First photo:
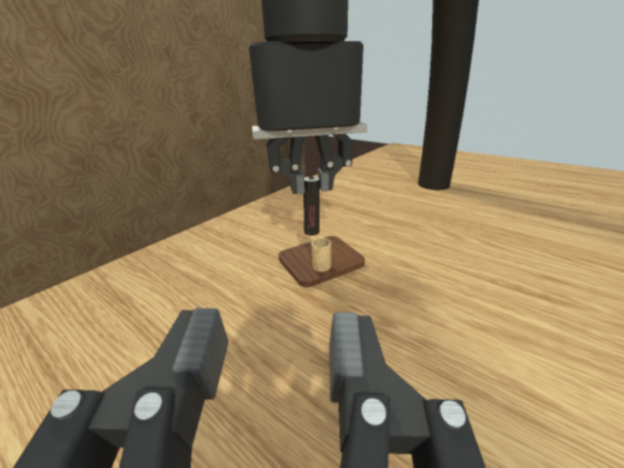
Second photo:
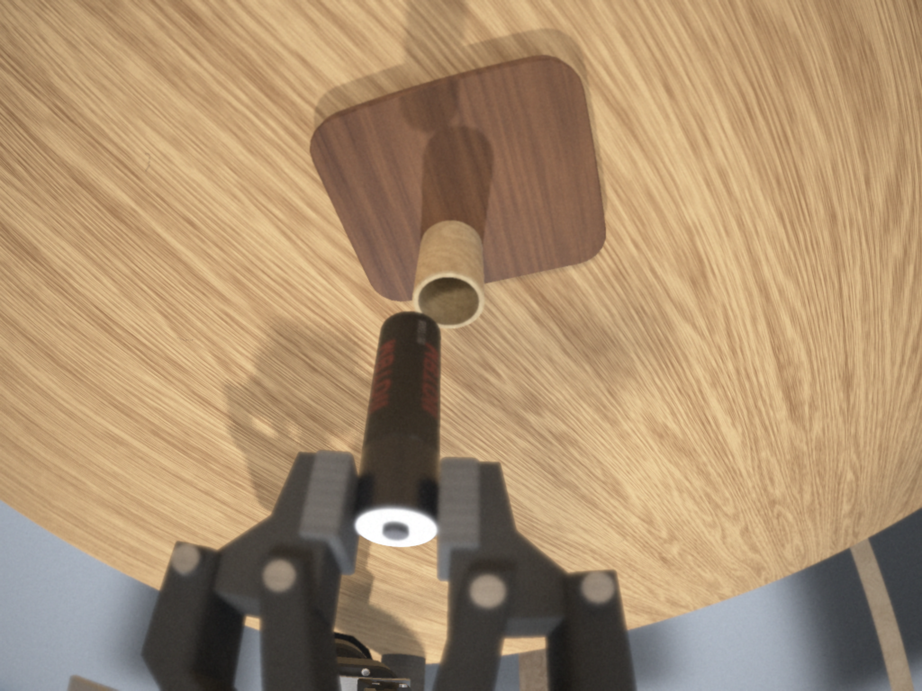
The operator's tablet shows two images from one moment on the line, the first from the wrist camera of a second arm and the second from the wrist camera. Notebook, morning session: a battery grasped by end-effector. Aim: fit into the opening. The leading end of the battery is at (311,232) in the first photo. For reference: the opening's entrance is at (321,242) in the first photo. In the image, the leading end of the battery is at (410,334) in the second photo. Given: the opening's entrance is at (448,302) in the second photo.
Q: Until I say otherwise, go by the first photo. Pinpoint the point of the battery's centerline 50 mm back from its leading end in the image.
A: (311,178)
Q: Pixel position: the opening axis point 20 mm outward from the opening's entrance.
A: (320,223)
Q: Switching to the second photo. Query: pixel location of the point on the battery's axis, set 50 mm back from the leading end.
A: (395,529)
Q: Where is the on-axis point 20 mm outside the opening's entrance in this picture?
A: (445,357)
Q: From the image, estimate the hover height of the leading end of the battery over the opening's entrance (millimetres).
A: 12.3 mm
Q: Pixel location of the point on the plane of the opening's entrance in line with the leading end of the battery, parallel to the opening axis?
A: (414,302)
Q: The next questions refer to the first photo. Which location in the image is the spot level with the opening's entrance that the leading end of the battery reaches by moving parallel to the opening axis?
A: (312,244)
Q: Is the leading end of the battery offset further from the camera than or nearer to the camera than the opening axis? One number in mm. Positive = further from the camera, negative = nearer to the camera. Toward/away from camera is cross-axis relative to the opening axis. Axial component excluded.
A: -2.1
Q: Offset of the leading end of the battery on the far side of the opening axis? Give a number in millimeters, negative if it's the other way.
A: -2.1
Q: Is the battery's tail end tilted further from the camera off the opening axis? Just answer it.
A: yes
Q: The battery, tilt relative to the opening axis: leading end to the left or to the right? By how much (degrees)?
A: left, 1°
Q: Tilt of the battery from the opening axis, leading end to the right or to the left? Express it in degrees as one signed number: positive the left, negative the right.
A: +1
